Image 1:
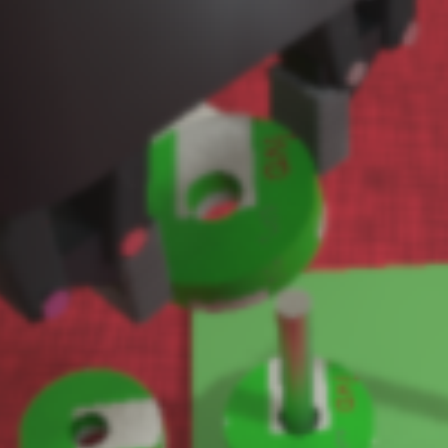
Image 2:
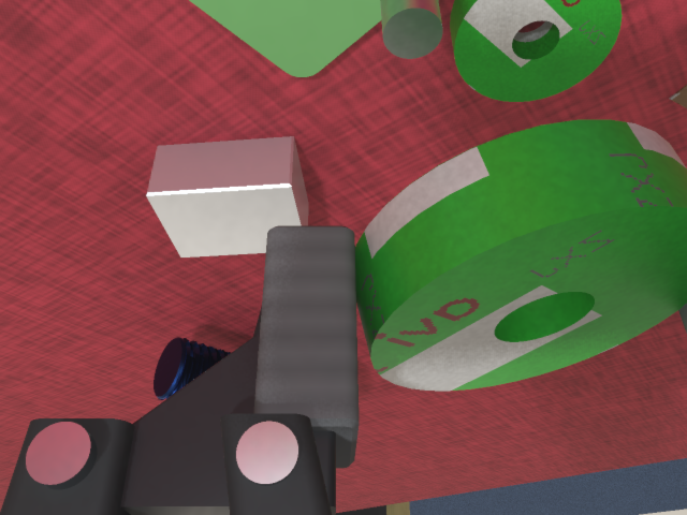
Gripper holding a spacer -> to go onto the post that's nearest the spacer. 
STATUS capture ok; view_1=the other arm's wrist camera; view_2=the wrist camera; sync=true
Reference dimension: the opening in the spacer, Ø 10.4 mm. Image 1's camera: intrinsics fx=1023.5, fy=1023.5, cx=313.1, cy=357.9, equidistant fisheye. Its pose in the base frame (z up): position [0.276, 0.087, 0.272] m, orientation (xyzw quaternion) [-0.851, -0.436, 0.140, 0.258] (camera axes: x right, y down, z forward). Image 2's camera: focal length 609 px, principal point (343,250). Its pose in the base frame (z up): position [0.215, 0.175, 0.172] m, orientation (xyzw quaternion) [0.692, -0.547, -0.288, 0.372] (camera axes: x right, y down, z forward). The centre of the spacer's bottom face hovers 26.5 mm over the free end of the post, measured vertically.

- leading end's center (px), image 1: (226,225)
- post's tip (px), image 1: (293,302)
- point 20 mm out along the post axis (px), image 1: (290,237)
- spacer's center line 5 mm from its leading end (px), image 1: (220,210)
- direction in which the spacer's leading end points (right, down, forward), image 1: [0.15, 0.43, 0.89]
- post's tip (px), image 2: (412,34)
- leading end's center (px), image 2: (509,239)
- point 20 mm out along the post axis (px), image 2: (426,153)
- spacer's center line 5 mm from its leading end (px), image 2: (526,277)
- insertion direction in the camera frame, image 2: [-0.01, -0.83, 0.56]
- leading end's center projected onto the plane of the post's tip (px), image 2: (477,77)
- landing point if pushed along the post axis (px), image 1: (237,313)
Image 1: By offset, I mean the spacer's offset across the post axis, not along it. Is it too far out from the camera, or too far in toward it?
Too far in toward the camera, 1.5 mm.
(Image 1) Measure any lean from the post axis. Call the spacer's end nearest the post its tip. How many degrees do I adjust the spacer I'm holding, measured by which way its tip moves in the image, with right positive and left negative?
-9°
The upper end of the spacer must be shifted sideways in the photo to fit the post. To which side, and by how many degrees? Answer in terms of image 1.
Right, 9°
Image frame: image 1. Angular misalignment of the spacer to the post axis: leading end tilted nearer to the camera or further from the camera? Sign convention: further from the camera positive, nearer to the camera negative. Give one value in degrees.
8
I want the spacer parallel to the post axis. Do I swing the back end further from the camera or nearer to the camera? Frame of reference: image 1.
further
